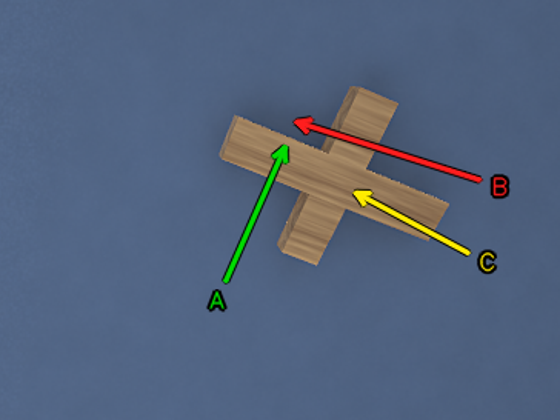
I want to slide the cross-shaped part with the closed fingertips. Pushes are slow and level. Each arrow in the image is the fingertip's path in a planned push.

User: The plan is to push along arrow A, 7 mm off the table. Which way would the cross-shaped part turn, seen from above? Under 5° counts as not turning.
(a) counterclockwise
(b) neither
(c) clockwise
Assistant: c
